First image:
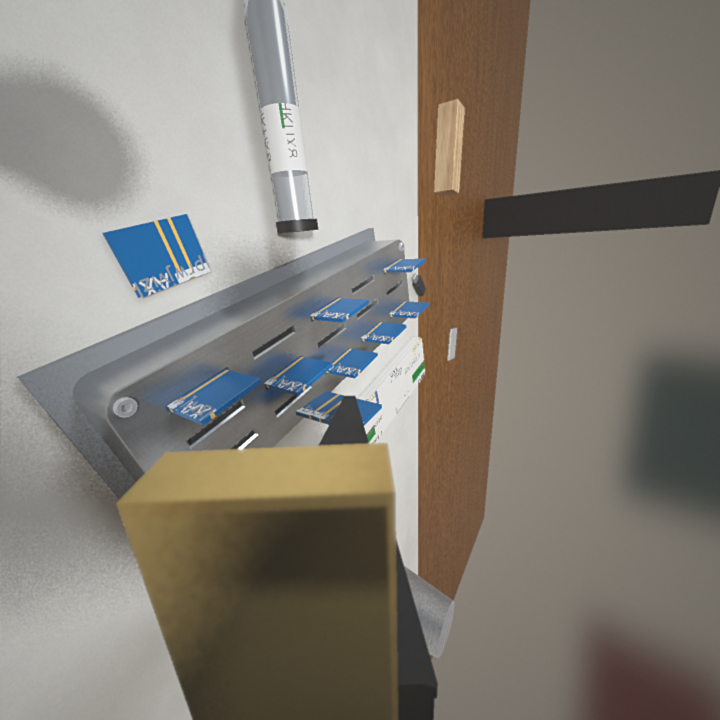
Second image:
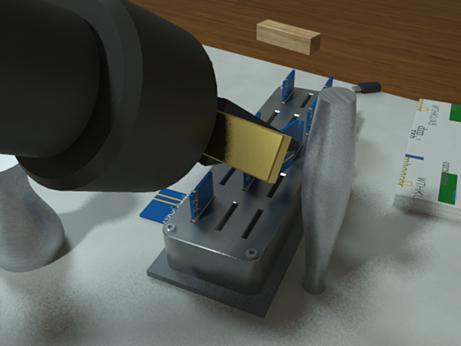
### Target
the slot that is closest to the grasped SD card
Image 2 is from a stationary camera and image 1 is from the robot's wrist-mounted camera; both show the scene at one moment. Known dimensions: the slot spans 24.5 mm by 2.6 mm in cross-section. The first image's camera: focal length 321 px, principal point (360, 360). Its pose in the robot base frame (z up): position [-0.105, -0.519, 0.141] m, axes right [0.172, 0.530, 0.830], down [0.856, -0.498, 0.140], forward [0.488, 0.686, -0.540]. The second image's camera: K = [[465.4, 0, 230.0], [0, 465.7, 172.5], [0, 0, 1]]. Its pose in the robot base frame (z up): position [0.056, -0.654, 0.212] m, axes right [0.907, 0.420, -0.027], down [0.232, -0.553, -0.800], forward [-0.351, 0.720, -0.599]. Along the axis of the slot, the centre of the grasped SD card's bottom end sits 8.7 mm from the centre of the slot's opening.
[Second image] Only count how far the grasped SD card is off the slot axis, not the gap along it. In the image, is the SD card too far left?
No

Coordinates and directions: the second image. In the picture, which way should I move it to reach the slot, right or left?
left

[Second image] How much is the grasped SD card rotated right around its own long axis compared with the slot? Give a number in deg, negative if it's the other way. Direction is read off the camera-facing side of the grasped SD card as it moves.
-13.4

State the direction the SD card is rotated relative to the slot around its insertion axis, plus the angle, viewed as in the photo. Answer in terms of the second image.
clockwise, 13.4°

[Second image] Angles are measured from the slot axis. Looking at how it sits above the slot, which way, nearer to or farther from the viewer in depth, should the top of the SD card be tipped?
Toward the viewer

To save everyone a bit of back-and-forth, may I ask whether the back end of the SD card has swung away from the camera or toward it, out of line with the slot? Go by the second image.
Away

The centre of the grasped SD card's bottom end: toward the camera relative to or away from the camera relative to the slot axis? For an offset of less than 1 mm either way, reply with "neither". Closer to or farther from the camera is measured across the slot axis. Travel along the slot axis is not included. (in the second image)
Away

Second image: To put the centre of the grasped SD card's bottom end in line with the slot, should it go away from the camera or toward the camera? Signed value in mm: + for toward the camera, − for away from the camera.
1.7

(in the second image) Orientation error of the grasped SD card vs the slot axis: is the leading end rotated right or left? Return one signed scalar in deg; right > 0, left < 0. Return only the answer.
-4.4

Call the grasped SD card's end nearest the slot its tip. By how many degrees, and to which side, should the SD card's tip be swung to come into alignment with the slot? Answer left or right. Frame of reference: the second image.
4.4 degrees, right
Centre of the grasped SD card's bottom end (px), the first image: (311, 402)
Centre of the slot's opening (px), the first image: (294, 398)
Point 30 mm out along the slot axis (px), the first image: (343, 412)
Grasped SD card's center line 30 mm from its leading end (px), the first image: (366, 416)
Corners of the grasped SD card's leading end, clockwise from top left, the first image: (295, 410), (325, 390), (326, 394), (295, 415)
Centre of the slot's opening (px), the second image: (276, 185)
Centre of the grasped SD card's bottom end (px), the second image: (280, 172)
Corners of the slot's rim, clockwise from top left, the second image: (280, 173), (284, 174), (271, 197), (267, 196)
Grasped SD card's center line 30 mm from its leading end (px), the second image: (286, 129)
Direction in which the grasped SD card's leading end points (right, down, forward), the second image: [-0.05, 0.82, 0.57]
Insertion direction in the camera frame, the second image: [0.03, 0.80, 0.60]
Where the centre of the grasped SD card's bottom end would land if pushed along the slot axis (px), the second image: (280, 183)
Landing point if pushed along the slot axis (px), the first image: (298, 398)
